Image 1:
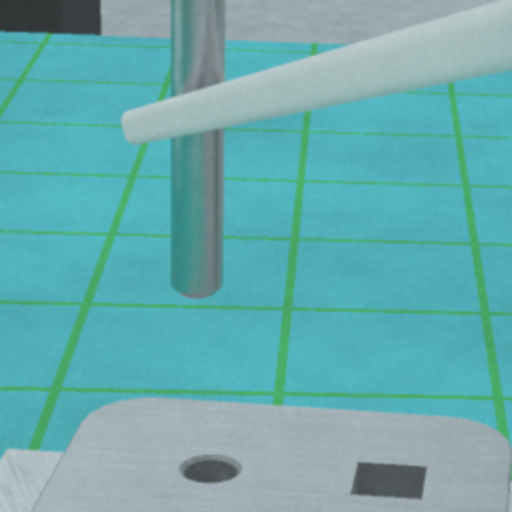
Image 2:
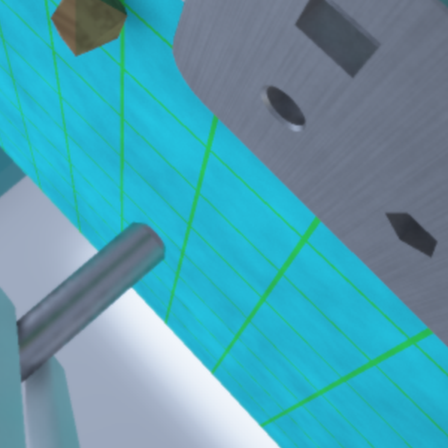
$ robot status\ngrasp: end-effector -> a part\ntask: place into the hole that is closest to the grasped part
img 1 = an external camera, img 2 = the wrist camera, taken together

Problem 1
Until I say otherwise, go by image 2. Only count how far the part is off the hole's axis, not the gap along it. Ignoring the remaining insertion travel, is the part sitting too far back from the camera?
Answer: Yes.

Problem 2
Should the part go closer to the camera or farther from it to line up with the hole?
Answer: Closer

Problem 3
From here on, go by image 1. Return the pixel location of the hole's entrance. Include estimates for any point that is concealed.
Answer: (210, 468)

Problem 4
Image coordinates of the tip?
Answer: (197, 291)

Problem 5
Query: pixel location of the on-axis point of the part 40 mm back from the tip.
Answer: (198, 34)

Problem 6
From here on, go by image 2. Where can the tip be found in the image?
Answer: (153, 235)

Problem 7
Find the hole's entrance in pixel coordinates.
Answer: (282, 108)

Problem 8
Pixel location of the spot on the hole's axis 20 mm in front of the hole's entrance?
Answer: (194, 184)

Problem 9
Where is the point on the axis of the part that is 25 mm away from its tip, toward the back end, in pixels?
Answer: (37, 336)

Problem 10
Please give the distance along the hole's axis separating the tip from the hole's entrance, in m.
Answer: 0.030 m

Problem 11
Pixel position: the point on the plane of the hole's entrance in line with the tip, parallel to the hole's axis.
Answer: (287, 120)

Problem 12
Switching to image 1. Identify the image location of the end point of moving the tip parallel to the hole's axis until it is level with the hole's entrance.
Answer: (196, 473)

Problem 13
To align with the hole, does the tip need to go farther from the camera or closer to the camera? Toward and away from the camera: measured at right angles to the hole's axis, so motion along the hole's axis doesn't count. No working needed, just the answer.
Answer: Farther

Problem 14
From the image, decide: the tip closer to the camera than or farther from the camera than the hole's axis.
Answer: Closer
